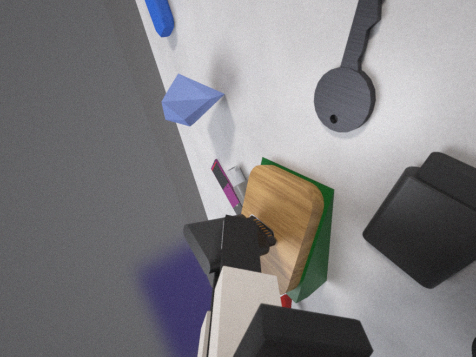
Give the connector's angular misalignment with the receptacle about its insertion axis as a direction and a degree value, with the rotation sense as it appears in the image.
clockwise 11 deg

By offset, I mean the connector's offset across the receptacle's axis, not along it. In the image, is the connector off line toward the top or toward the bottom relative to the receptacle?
Toward the bottom

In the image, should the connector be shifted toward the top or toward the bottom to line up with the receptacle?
Toward the top

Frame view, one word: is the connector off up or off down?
down

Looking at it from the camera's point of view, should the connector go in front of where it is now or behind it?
behind

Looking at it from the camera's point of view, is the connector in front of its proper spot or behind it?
front
